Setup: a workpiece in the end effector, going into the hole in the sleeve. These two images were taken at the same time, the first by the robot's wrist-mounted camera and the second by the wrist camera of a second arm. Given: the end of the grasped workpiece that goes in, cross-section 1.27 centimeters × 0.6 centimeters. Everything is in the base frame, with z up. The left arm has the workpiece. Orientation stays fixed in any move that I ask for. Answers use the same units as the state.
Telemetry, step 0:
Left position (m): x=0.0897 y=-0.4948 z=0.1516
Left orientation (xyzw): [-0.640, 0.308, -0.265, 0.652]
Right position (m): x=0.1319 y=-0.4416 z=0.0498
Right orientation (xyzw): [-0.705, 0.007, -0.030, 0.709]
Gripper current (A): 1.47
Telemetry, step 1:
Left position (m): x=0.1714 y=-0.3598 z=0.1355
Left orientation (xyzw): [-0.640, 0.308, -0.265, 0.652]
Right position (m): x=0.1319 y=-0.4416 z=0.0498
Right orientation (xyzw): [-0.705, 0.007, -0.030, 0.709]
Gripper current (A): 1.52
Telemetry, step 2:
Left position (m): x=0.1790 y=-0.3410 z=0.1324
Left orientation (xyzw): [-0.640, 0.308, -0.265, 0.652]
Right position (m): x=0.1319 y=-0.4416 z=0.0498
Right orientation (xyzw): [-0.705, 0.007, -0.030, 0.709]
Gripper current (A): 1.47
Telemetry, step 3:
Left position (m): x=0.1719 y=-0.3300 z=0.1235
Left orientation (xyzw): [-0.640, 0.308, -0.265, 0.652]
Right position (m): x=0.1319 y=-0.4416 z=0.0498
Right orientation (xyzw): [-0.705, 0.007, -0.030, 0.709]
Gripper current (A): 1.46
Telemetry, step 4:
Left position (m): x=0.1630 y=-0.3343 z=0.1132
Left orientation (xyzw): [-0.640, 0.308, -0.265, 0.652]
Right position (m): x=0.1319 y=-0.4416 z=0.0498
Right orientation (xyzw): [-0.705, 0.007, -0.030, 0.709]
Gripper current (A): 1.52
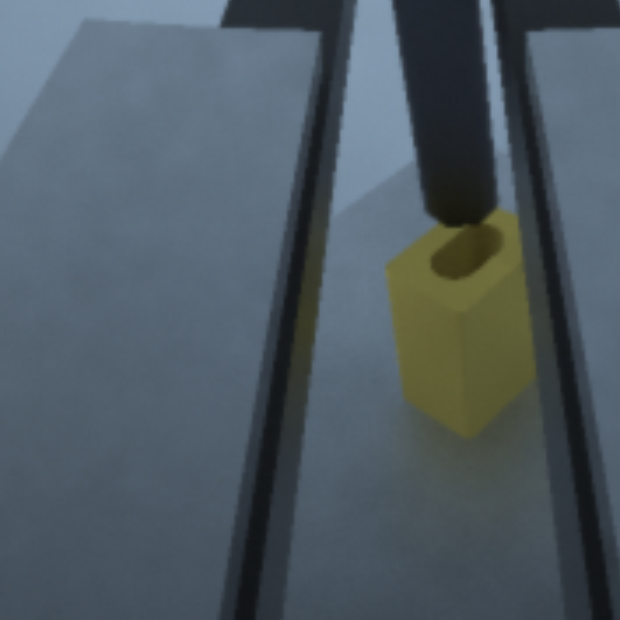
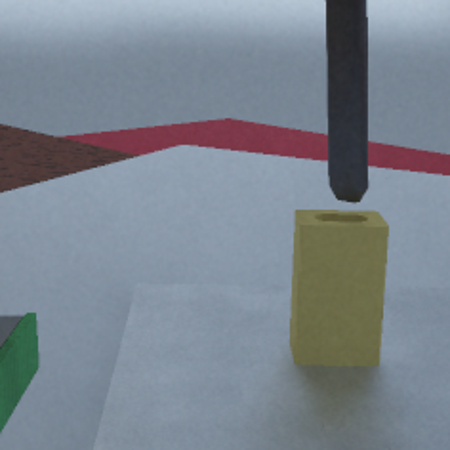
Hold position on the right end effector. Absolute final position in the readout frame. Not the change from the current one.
x=0.1319 y=-0.4416 z=0.0498
